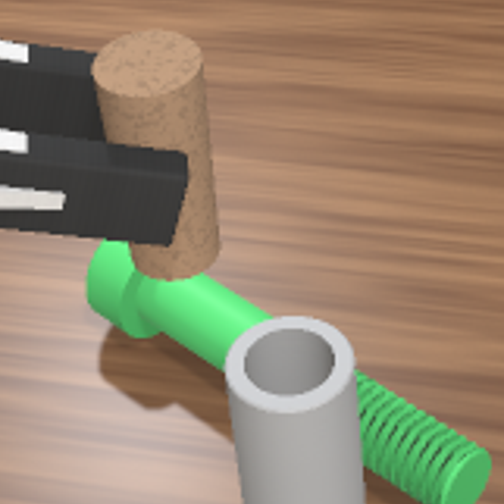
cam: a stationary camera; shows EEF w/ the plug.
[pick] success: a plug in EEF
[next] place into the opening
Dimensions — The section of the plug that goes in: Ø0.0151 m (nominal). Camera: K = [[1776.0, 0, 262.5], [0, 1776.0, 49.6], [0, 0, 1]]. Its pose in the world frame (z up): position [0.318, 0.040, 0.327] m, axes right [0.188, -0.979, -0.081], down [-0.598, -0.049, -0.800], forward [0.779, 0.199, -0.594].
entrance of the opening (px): [289, 361]
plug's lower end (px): [175, 249]
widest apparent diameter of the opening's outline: 91 px
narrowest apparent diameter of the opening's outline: 67 px
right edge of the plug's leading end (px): [220, 243]
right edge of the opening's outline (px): [334, 355]
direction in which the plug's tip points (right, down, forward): [0.08, 0.80, 0.59]
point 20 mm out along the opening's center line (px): [280, 274]
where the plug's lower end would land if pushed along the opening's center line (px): [194, 374]

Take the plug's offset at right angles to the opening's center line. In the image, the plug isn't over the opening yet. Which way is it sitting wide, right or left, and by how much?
Left, 16 mm

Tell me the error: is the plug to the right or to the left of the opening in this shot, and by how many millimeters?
To the left, 16 millimeters

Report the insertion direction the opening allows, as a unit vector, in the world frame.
[0.00, 0.00, -1.00]

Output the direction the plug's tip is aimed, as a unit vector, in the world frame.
[0.00, 0.00, -1.00]

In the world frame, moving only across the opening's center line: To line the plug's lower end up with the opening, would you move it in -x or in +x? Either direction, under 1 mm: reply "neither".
+x

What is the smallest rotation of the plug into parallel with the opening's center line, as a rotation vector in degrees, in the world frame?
[0, 0, 0]
